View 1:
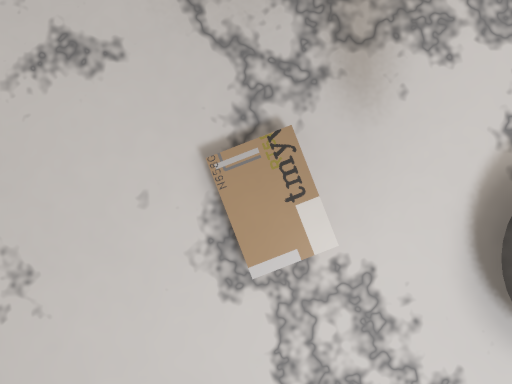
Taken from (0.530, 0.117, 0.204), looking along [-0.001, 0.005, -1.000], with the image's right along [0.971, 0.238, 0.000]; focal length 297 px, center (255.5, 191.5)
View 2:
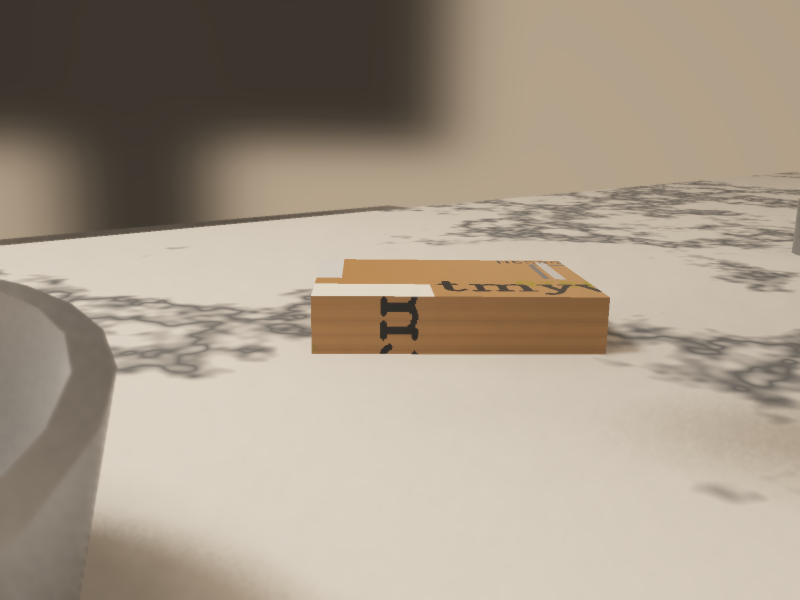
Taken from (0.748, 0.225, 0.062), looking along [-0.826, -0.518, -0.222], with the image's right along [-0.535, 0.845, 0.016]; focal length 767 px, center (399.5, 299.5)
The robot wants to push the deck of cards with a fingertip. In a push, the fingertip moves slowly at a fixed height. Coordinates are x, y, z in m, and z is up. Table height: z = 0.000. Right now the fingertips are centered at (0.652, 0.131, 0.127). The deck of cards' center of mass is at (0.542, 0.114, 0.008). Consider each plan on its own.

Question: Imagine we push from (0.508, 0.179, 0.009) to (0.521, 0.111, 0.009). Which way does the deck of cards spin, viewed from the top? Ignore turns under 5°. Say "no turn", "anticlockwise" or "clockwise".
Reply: anticlockwise

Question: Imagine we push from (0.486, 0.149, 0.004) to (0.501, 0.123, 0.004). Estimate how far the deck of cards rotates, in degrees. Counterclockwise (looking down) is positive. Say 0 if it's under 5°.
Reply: 12

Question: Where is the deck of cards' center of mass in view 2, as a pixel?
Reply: (449, 301)

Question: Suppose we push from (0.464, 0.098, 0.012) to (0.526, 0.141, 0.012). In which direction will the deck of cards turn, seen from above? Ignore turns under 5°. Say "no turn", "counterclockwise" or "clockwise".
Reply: clockwise

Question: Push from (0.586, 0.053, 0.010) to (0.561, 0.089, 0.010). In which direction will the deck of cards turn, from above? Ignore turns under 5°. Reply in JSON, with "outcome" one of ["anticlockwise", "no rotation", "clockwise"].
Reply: {"outcome": "no rotation"}

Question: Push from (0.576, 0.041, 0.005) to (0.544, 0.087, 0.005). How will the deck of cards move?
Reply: It slides, and turns clockwise by about 5° (seen from above).

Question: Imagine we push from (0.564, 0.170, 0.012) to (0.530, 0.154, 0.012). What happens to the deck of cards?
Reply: It slides, and turns counterclockwise by about 20° (seen from above).

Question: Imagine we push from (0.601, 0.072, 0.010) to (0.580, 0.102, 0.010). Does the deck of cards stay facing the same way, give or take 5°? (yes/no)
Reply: no

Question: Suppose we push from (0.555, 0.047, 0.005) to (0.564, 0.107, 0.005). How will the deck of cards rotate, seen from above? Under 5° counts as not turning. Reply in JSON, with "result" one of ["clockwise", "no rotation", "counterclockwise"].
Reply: {"result": "counterclockwise"}

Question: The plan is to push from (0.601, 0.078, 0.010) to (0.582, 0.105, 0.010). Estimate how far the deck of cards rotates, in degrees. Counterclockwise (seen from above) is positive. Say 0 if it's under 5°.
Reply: 14
